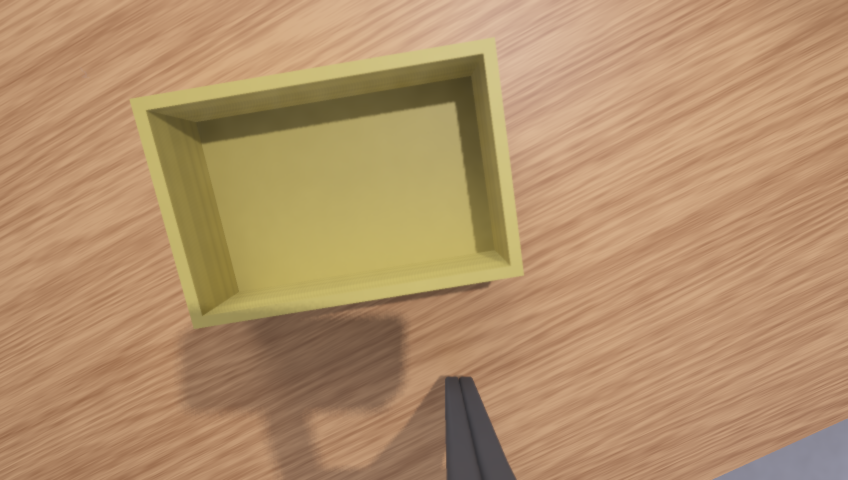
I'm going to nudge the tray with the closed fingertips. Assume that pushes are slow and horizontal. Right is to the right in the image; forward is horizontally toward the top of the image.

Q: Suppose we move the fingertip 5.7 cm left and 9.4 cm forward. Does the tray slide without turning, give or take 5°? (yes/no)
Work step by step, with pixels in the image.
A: The push goes from (458, 385) to (309, 156).
In the image, it goes mostly up.
The center of mass is at (346, 189).
The push's line passes left of the center of mass.
Pushing up, left of the center of mass, turns it clockwise.
Answer: no

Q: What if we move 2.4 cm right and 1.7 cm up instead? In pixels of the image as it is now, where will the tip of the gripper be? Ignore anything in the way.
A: (525, 409)

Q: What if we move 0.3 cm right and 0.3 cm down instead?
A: (465, 381)

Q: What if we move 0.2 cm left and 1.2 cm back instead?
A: (452, 412)
